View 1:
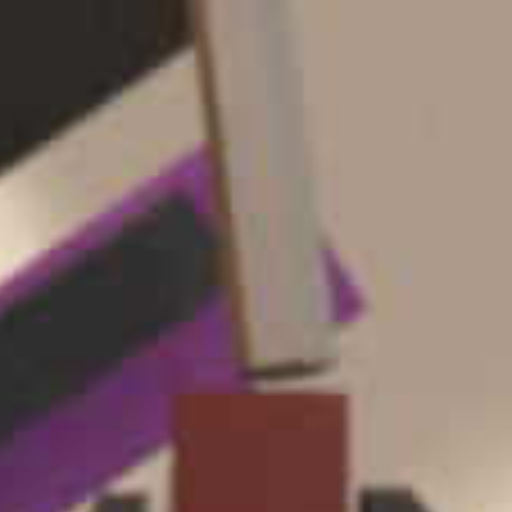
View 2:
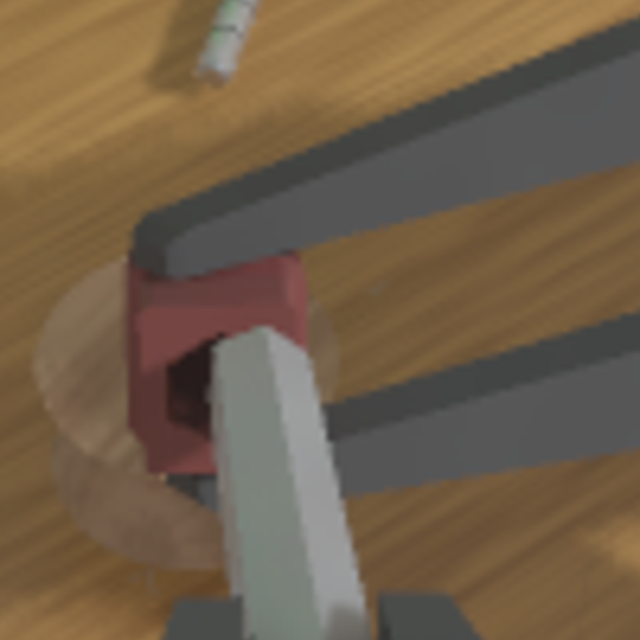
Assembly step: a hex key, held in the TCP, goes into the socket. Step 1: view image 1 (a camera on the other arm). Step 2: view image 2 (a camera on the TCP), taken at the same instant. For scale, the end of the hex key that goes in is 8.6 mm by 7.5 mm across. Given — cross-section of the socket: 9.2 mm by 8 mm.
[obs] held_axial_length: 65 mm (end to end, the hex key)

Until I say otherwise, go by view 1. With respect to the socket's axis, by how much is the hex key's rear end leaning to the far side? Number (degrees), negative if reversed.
-1
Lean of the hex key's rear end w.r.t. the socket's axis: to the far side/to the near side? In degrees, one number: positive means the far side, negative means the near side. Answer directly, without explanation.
-1
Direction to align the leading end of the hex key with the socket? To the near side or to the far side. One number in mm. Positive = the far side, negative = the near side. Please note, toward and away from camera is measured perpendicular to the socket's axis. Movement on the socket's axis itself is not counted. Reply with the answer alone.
3.2
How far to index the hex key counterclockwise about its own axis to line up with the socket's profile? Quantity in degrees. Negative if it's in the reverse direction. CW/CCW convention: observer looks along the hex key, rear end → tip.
8
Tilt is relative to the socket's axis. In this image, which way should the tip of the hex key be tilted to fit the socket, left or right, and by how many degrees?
Left, 9 degrees
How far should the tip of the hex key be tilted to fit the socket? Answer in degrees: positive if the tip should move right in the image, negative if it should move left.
-9°
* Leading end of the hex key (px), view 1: (287, 375)
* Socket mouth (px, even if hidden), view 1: (264, 400)
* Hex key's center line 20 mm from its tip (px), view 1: (256, 143)
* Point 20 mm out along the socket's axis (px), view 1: (270, 172)
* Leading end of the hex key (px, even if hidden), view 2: (257, 371)
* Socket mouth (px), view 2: (219, 390)
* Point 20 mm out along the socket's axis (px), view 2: (225, 462)
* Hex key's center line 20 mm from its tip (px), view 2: (275, 480)
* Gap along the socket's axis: 1.7 mm
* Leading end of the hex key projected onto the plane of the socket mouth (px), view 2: (256, 366)
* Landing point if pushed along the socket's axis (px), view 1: (286, 396)
